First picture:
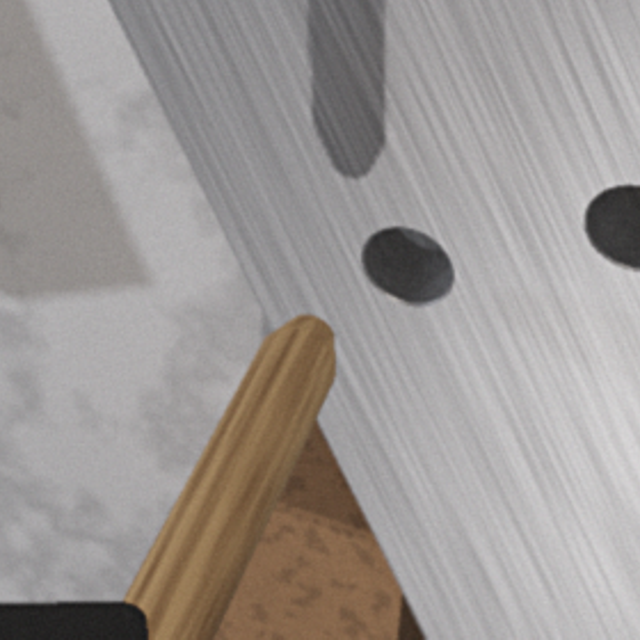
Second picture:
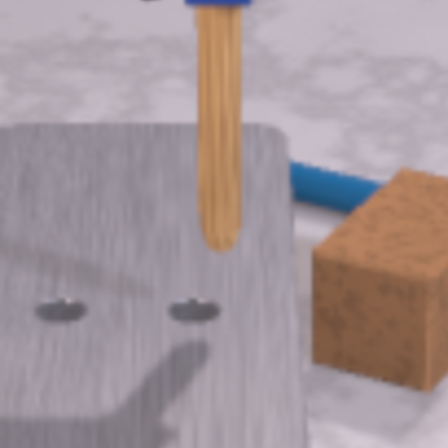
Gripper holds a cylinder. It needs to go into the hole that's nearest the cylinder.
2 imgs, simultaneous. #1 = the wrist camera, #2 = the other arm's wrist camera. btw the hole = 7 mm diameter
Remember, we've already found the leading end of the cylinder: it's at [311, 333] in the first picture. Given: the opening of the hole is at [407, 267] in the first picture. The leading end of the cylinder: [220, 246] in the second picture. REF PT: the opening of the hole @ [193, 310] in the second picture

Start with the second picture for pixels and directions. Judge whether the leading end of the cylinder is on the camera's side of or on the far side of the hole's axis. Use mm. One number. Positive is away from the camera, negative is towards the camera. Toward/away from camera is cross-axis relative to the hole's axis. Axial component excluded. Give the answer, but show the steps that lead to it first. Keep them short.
The second picture: leading end at [220, 246], hole at [193, 310]
The first picture: leading end at [311, 333], hole at [407, 267]
Let g be the gap along the axis, d the offset away from the second picture's camera, and s the offset to the right in the second picture
s ≈ 3.7 mm
In the second picture it looks 8.5 mm out along the axis: 0.88 g + 0.48 d = 8.5
In the first picture it looks -4.0 mm across the axis (right is positive): 0.69 d - 0.72 s = -4.0
Solving: g = 10.7 mm, d = -1.9 mm
Answer: -1.9
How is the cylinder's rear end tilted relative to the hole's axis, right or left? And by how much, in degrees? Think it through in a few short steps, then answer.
Leading end at [220, 246]
30 mm back along its center line: [218, 36]
If it were straight, that would be at [219, 38]
The difference has a component of 0.7 px left
At about 7.81 px/mm, that's 0.7 / 7.81 = 0.1 mm
Its rear end leans asin(0.1 / 30) = 0° that way
Answer: 0°
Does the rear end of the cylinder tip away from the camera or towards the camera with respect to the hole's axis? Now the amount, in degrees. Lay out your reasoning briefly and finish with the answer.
If it were straight, the cylinder would be seen about 63° from end-on
It's seen about 64° from end-on
Its rear end leans 64 - 63 = 1° away from the camera, so its leading end points towards the camera
Answer: away, 1°
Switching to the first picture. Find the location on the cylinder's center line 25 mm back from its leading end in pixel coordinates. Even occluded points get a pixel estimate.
[187, 581]
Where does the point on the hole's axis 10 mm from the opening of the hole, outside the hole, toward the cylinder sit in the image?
[370, 343]
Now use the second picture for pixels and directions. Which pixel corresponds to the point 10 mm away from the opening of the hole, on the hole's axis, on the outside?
[193, 244]
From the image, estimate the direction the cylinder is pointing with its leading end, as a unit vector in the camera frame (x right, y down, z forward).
[0.05, 0.91, 0.40]
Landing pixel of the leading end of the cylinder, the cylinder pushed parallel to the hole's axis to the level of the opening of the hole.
[220, 317]
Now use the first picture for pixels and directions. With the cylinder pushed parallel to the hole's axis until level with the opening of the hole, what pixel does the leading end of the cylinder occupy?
[355, 252]
